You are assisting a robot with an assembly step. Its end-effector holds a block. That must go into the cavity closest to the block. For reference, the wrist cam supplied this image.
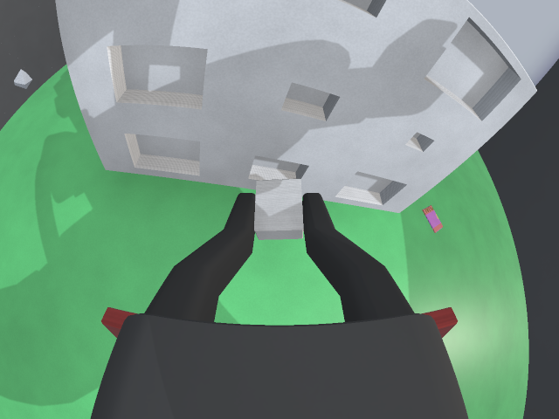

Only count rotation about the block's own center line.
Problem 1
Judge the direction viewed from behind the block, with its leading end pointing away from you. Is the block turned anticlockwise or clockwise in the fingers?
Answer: anticlockwise
